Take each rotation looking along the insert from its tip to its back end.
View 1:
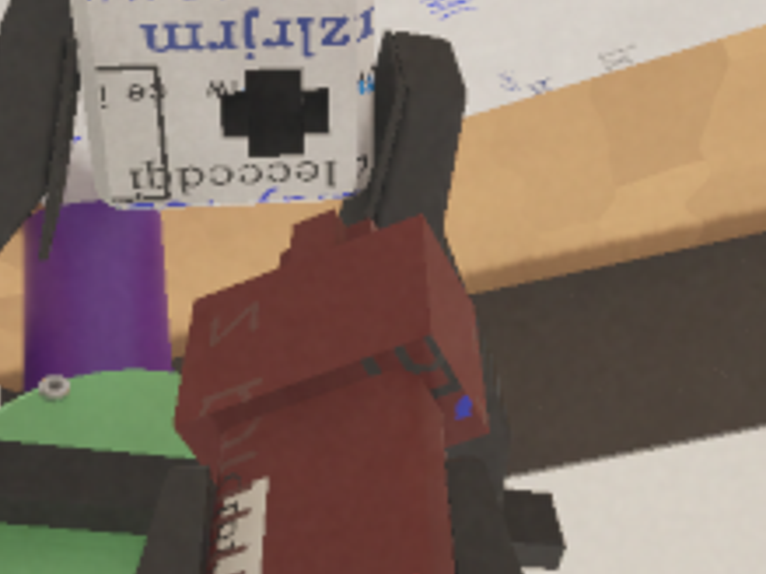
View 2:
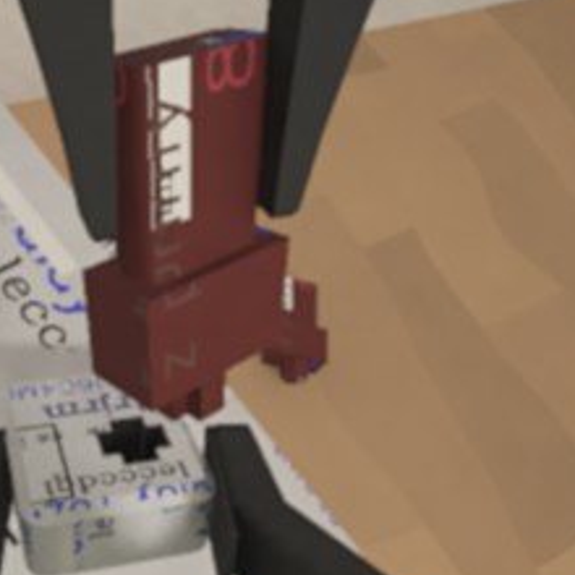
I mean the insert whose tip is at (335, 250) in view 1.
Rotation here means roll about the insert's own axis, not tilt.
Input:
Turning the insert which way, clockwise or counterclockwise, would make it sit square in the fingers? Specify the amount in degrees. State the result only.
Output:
25 deg counterclockwise
